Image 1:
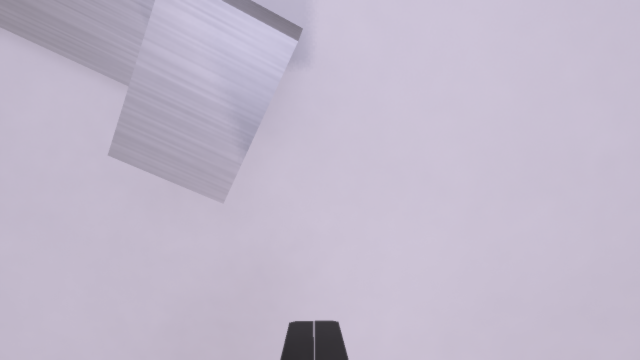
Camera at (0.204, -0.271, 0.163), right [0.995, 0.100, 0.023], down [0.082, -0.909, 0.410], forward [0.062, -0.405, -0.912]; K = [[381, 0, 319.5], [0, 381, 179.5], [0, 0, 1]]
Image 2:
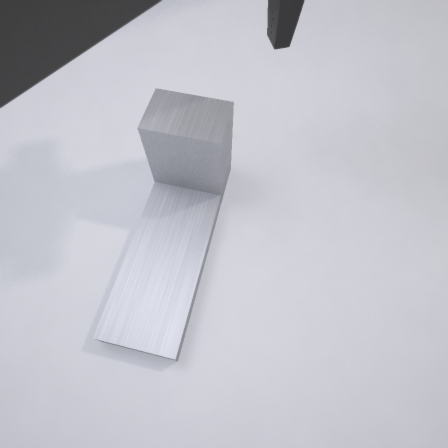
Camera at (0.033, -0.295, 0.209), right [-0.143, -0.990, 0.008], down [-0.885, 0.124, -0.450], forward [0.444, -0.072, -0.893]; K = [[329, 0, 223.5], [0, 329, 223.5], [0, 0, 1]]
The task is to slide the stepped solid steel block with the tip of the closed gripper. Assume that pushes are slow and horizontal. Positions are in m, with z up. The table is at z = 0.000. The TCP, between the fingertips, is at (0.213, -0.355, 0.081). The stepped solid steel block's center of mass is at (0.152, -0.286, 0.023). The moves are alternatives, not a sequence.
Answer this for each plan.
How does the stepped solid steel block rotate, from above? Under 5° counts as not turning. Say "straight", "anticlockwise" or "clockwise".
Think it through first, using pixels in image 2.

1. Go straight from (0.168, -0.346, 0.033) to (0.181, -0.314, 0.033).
Center of mass: (181, 193)
Path: (267, 155) to (217, 145)
Looking along the push, its line passes 0.036 m right of the center of mass.
Pushing on the right turns it counterclockwise.
Answer: anticlockwise

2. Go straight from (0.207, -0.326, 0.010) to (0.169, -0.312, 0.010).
Center of mass: (181, 193)
Path: (229, 136) to (217, 178)
Looking along the push, its line passes 0.018 m left of the center of mass.
Pushing on the left turns it clockwise.
Answer: clockwise

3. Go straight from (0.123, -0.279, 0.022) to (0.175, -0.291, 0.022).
Center of mass: (181, 193)
Path: (174, 235) to (187, 165)
The line of the push goes through the center of mass.
That leaves almost no lever to turn it.
Answer: straight

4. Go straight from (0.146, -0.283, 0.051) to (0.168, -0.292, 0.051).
Center of mass: (181, 193)
Path: (172, 177) to (184, 145)
The line of the push goes through the center of mass.
That leaves almost no lever to turn it.
Answer: straight

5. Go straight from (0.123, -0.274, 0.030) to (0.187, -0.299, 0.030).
Center of mass: (181, 193)
Path: (165, 229) to (195, 142)
The line of the push goes through the center of mass.
That leaves almost no lever to turn it.
Answer: straight

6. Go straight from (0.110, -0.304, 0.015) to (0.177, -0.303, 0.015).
Center of mass: (181, 193)
Path: (217, 252) to (204, 168)
Looking along the push, its line passes 0.018 m right of the center of mass.
Pushing on the right turns it counterclockwise.
Answer: anticlockwise
